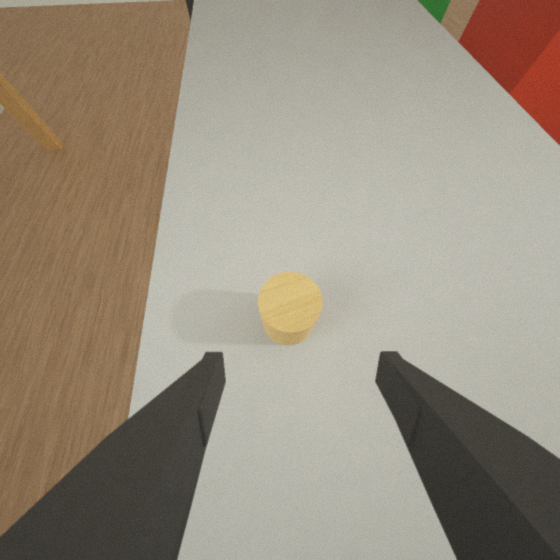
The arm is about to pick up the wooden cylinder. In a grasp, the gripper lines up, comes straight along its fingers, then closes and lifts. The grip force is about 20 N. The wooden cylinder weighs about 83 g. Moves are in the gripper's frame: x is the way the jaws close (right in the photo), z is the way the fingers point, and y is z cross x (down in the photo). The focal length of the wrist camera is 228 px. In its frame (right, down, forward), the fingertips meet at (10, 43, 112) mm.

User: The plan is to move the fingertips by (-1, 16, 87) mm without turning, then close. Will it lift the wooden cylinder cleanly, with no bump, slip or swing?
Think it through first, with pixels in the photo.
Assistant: Open fingertips: (247, 313) and (332, 313)
Their height above the table: 46 mm
Way in: clear.
The fingers overlap it by 24 mm from their tips.
Width at the pads: 53 mm
Once gripped, the pads press on it about 5° from head-on.
Weight: about 83 g
Center of mass: (289, 311)
The pads can hold that.
Answer: Yes.

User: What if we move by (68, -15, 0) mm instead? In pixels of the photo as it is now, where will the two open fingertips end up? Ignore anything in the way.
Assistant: (366, 341) and (525, 340)

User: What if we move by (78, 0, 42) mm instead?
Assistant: (355, 322) and (467, 322)

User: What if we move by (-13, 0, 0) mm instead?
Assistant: (198, 367) and (350, 366)
